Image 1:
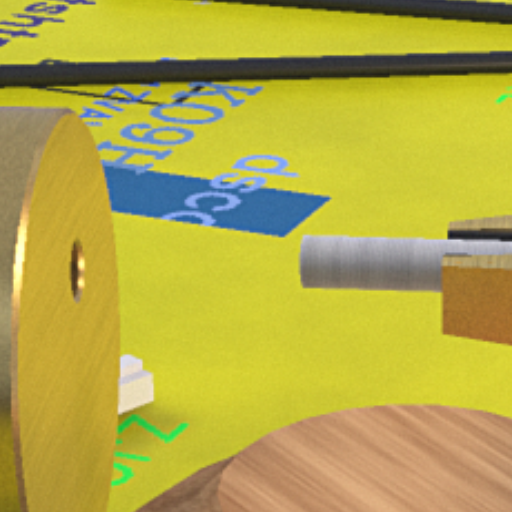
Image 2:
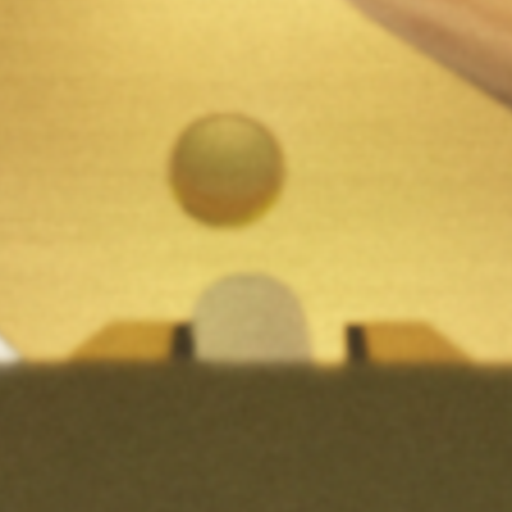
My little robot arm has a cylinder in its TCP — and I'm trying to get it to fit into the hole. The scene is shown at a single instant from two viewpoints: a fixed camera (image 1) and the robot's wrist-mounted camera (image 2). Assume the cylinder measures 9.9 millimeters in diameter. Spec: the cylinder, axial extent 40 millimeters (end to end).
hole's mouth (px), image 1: (77, 270)
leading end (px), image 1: (304, 261)
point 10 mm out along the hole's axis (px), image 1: (131, 271)
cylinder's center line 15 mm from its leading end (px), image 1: (384, 264)
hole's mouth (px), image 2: (226, 171)
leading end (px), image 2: (247, 328)
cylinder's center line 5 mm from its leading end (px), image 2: (250, 347)
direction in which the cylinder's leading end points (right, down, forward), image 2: [-0.07, -0.32, 0.94]
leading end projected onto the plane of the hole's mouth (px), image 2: (252, 208)
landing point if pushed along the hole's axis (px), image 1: (72, 256)
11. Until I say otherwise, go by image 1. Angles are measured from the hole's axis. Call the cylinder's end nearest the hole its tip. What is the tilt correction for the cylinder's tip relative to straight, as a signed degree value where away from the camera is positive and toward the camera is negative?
-3°
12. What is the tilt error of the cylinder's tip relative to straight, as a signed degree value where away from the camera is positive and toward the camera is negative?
+3°
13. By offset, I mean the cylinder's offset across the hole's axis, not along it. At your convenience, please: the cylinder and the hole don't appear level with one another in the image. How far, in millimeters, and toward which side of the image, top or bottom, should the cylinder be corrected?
Toward the bottom, 3 mm
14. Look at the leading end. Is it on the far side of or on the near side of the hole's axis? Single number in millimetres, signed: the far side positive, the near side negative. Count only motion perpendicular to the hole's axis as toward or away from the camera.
-4
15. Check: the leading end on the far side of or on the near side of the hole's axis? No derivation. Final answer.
near side
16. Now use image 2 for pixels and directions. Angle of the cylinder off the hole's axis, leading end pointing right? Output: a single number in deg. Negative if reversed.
-3
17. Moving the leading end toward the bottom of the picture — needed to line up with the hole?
no
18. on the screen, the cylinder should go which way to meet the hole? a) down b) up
b
